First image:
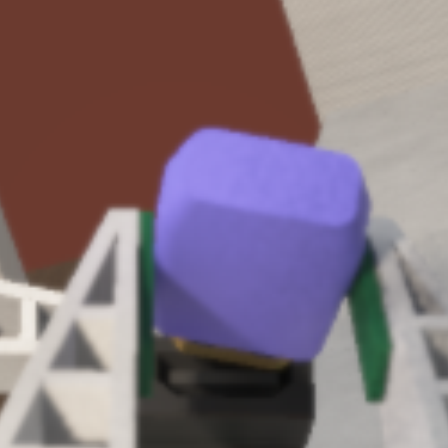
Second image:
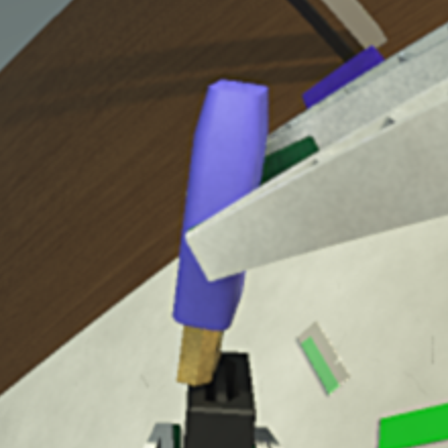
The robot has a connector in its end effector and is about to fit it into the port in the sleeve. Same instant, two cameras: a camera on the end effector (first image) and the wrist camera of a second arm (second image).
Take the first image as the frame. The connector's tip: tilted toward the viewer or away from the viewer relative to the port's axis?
away

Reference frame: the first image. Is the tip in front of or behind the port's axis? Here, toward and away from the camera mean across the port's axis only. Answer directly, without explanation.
behind

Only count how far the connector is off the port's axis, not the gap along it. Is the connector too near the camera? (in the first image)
No

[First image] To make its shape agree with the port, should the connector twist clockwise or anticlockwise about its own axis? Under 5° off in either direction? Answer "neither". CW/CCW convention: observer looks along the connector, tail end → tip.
anticlockwise

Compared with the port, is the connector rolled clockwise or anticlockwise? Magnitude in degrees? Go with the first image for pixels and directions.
10° clockwise

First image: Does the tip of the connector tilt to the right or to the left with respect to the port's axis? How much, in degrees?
2° left

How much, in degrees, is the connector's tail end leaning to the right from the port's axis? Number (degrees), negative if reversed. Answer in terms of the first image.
+2
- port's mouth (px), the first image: (224, 374)
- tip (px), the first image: (232, 341)
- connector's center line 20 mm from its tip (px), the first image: (250, 270)
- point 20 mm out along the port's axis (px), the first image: (234, 295)
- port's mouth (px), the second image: (221, 377)
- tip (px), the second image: (200, 365)
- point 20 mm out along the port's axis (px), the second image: (233, 246)
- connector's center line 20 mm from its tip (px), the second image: (219, 232)
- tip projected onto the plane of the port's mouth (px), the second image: (199, 374)
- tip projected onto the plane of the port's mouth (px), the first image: (232, 346)
